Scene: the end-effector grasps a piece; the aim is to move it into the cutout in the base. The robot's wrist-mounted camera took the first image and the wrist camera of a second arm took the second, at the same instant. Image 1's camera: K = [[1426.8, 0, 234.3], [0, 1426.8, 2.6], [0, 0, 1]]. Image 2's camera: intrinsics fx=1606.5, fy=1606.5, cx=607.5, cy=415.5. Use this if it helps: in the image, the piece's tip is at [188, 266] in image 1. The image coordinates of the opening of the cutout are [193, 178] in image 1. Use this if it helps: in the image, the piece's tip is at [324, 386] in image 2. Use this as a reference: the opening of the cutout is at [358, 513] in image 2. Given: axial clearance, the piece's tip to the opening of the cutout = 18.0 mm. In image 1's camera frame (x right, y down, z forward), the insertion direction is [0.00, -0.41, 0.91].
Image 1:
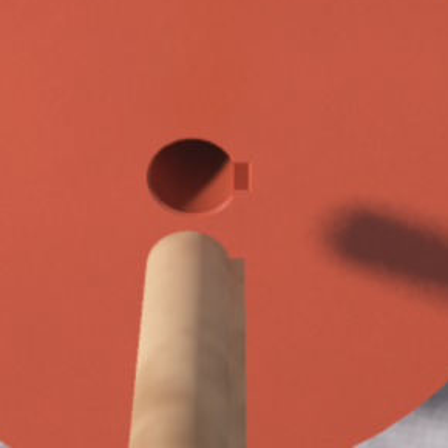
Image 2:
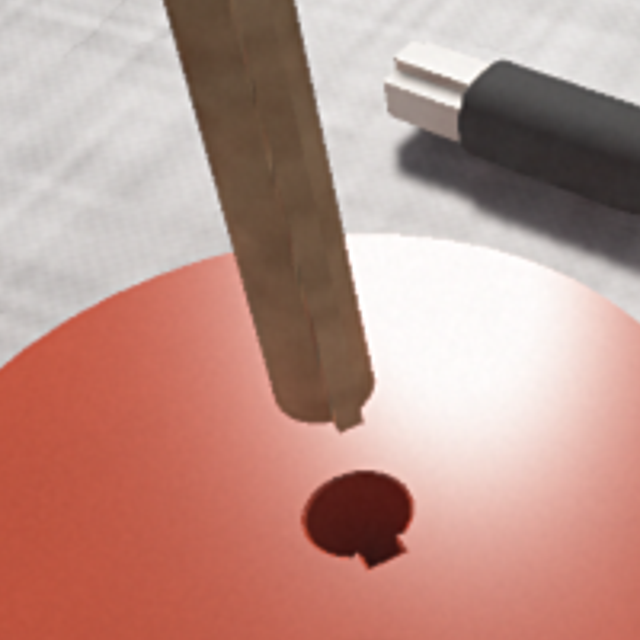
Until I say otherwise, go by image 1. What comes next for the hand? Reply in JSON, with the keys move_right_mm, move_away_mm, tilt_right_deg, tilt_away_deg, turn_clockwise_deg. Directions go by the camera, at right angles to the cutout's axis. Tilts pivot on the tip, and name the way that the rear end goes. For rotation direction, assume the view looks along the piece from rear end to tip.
{"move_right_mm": 0.0, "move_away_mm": -0.2, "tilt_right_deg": 0, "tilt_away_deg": 0, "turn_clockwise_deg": 0}
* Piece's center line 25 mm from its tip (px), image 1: [180, 424]
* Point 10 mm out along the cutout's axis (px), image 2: [341, 445]
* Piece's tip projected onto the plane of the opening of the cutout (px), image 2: [356, 514]
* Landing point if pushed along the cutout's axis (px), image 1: [193, 179]
